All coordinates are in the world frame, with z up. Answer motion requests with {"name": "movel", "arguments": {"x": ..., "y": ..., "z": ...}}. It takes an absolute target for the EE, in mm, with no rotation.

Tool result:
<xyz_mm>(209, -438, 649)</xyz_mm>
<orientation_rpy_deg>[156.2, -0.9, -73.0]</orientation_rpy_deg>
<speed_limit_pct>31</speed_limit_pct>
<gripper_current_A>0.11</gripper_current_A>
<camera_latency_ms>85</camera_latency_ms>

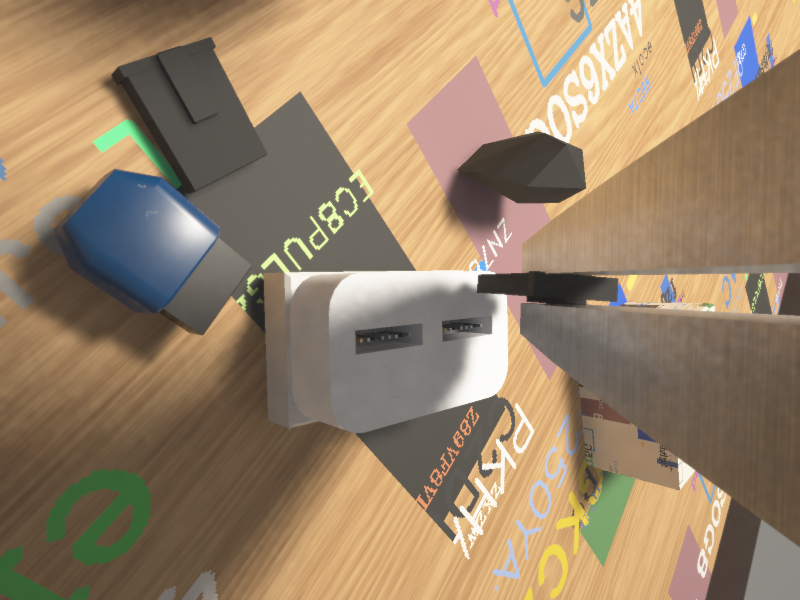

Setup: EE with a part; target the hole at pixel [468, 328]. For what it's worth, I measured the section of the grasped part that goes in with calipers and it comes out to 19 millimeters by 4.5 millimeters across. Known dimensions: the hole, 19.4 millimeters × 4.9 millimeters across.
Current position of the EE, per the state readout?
(209, -438, 649)
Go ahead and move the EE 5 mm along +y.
{"name": "movel", "arguments": {"x": 209, "y": -433, "z": 649}}
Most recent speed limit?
31%
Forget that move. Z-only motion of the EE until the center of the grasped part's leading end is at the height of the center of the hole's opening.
{"name": "movel", "arguments": {"x": 209, "y": -438, "z": 642}}
